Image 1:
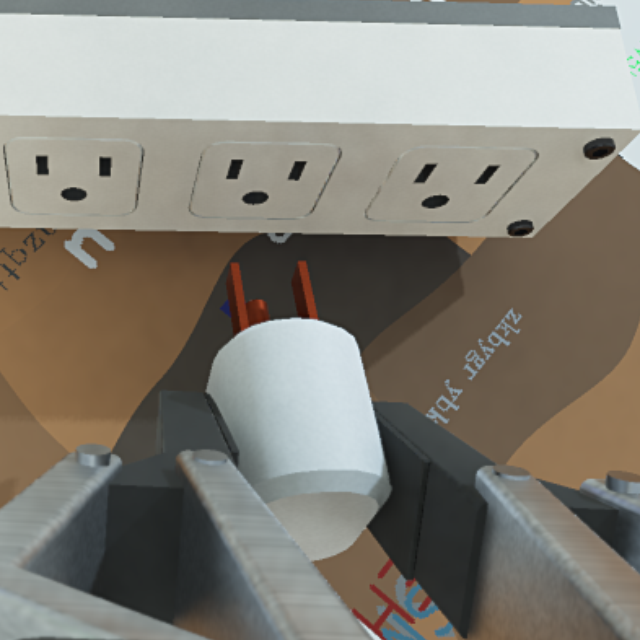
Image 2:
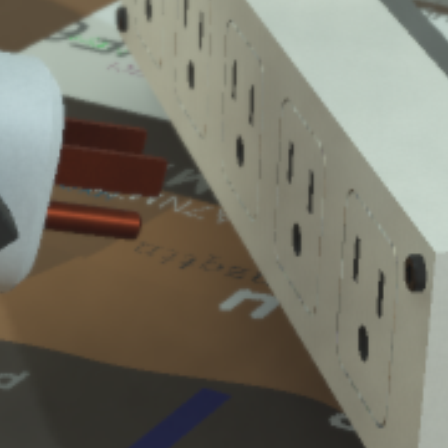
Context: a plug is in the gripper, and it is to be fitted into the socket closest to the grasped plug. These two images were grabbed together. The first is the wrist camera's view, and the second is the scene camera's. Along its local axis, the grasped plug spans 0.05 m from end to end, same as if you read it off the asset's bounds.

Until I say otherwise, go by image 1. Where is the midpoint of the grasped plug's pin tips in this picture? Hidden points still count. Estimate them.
(260, 287)

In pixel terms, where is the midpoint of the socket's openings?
(260, 183)

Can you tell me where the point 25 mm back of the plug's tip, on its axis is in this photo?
(279, 398)

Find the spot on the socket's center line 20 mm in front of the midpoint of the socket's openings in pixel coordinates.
(266, 270)

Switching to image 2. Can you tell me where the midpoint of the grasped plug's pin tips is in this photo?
(145, 192)

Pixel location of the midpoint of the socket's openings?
(298, 206)

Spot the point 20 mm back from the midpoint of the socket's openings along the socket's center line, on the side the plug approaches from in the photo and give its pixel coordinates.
(179, 213)

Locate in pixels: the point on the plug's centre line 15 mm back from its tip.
(56, 181)

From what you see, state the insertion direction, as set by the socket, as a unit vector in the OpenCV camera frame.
[0.97, -0.08, 0.24]

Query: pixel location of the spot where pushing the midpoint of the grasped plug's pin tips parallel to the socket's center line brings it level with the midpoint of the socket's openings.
(296, 184)

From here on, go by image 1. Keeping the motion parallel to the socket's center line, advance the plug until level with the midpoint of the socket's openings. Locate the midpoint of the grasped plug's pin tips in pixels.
(253, 175)

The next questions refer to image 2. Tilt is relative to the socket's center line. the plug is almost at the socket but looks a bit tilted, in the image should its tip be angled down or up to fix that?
its tip should be angled up.

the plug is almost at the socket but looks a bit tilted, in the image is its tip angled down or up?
its tip is angled down.

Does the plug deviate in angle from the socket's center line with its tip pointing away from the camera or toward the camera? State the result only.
Away

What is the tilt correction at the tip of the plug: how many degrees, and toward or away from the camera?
7° toward the camera

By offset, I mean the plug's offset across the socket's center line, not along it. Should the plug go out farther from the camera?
No

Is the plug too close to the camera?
No.
